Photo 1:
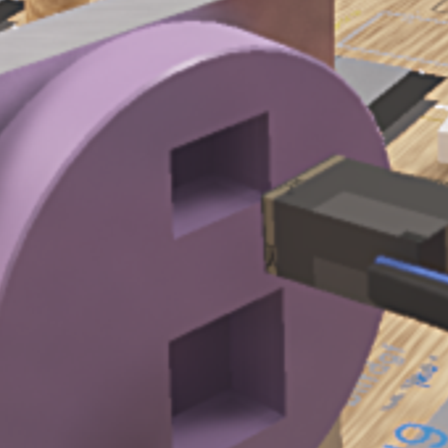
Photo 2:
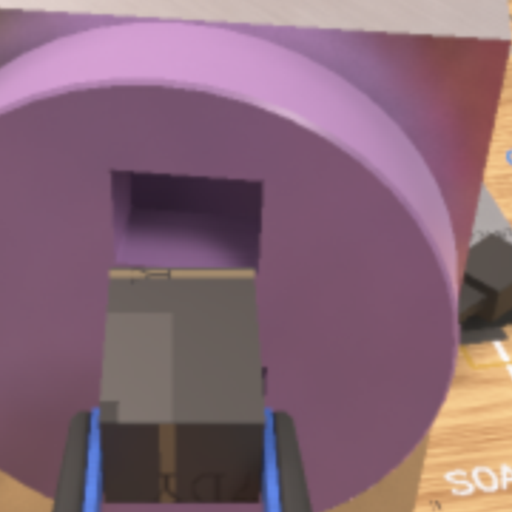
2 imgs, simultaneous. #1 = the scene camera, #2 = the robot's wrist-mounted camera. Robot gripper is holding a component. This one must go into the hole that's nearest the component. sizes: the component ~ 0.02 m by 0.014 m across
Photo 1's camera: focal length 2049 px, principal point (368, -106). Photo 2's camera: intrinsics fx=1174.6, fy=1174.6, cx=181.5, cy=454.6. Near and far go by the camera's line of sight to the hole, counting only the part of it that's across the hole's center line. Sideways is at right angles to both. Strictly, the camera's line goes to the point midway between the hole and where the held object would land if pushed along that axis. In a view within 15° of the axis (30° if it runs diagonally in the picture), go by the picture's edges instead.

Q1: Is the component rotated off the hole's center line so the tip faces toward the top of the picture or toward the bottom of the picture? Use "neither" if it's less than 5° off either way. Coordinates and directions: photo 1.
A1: down

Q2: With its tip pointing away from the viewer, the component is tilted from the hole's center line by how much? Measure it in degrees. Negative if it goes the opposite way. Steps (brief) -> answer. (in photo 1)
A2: If it were straight, the component would be seen about 49° from end-on
It's seen about 54° from end-on
Its rear end leans 54 - 49 = 5° away from the viewer, so its tip points toward the viewer
Answer: -5

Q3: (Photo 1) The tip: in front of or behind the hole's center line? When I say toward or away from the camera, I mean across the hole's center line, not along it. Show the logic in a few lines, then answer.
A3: Photo 1: tip at (299, 212), hole at (221, 174)
Photo 2: tip at (182, 306), hole at (186, 223)
Let g be the gap along the axis, d the offset away from photo 1's camera, and s the offset downward in photo 1
s ≈ 0.4 mm
In photo 1 it looks 14.7 mm out along the axis: 0.72 g + 0.69 d = 14.7
In photo 2 it looks 2.2 mm across the axis (right is positive): 0.91 d - 0.42 s = 2.2
Solving: g = 17.9 mm, d = 2.6 mm
Answer: behind
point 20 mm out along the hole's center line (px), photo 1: (299, 209)
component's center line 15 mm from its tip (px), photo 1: (369, 232)
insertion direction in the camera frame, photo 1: [-0.71, -0.21, 0.68]
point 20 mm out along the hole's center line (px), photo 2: (166, 304)
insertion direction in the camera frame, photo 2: [0.14, -0.71, 0.69]
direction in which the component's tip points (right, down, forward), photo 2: [0.00, -0.69, 0.72]
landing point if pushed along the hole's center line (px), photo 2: (198, 235)
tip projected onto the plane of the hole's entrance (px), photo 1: (230, 180)
